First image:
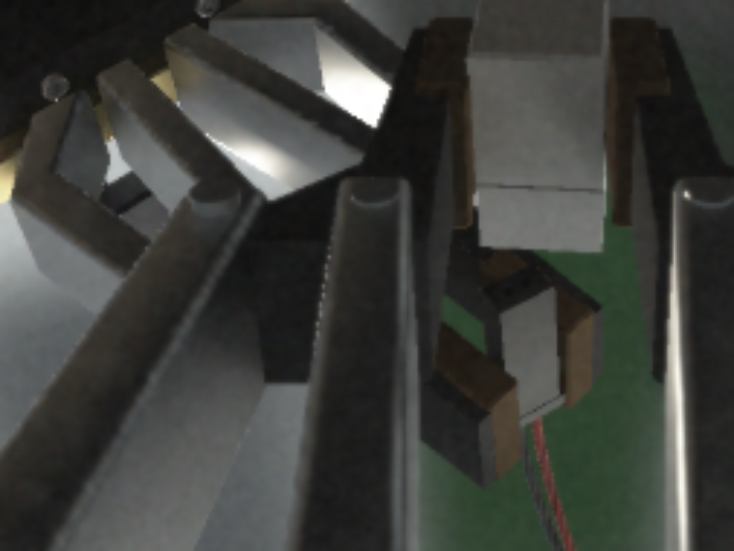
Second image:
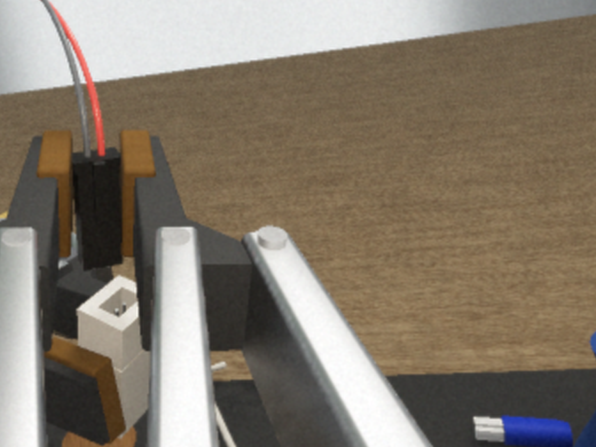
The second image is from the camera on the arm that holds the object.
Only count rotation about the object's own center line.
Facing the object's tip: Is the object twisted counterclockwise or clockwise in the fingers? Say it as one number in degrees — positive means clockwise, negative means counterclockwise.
14.5
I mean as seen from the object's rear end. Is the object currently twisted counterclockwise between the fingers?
yes
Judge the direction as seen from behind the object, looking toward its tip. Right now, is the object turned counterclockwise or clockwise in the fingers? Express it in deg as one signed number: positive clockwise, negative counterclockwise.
-14.5
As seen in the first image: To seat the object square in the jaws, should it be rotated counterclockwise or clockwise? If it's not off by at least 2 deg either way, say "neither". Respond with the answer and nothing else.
counterclockwise
